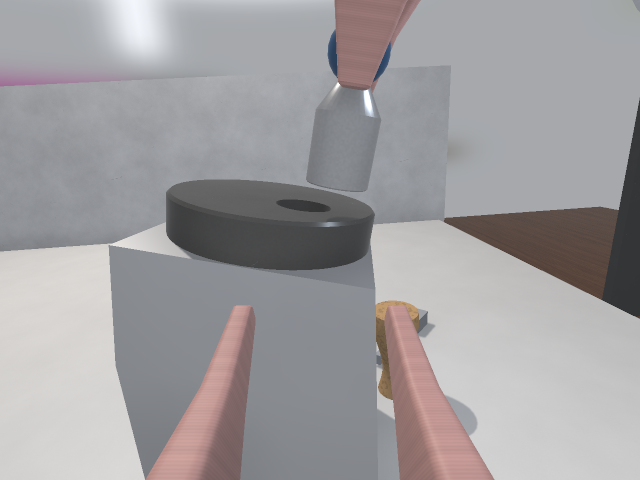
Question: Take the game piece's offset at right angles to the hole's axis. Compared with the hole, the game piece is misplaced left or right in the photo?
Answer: Right

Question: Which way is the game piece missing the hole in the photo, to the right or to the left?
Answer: It's missing it to the right.

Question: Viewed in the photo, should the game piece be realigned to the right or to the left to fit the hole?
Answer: Left

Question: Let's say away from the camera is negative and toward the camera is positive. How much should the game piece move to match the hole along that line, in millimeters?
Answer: -14 mm

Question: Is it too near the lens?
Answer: Yes

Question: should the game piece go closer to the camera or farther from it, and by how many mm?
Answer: farther from the camera, 14 mm
